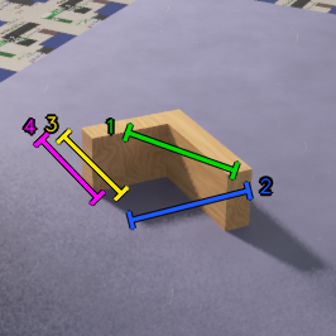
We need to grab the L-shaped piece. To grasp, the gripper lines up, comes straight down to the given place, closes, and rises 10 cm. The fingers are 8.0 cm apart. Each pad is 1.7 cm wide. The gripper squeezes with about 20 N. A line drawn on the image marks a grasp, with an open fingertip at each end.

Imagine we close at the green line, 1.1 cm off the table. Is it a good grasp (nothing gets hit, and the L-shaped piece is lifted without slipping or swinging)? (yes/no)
no
